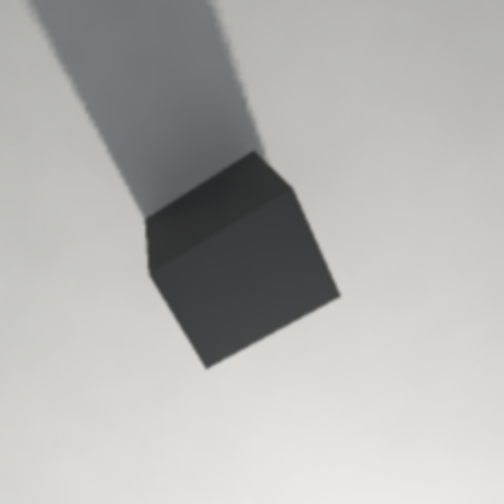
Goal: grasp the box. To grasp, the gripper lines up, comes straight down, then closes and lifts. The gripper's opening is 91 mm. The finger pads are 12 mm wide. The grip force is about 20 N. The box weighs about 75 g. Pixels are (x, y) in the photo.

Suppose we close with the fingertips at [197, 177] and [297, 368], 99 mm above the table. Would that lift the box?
No
